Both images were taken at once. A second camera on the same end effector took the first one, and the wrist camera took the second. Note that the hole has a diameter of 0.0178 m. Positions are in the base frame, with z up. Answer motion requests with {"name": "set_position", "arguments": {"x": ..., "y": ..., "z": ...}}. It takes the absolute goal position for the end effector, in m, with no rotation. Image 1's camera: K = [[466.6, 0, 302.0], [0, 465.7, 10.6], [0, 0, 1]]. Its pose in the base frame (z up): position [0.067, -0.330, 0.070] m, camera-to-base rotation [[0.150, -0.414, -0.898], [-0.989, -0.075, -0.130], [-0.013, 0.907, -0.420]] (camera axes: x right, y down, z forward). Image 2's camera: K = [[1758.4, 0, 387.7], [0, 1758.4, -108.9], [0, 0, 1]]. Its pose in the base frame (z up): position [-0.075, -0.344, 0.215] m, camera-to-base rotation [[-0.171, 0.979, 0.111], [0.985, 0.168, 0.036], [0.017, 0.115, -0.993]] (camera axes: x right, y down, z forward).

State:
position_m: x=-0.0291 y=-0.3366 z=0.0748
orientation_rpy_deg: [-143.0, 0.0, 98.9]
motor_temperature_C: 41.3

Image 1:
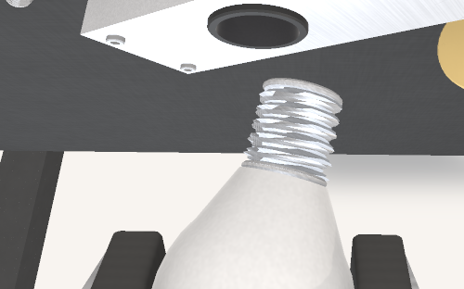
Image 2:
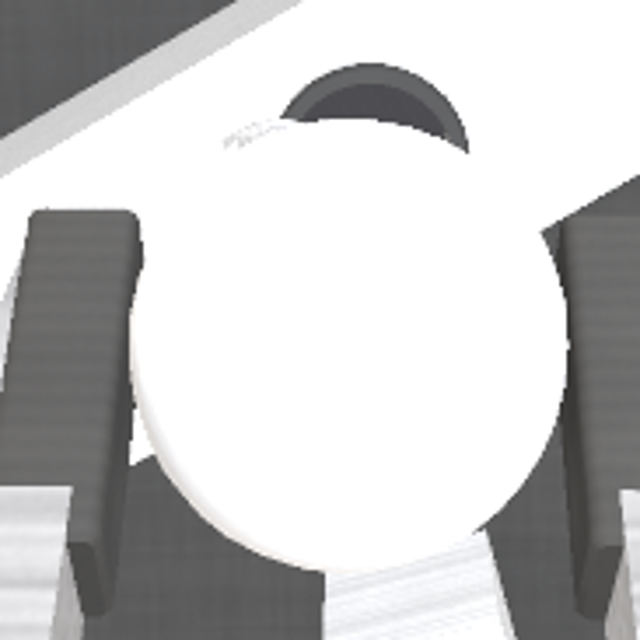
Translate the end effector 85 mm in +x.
{"name": "set_position", "arguments": {"x": 0.0559, "y": -0.3366, "z": 0.0748}}

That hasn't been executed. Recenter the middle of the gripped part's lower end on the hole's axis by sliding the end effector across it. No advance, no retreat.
{"name": "set_position", "arguments": {"x": -0.0307, "y": -0.3269, "z": 0.0748}}
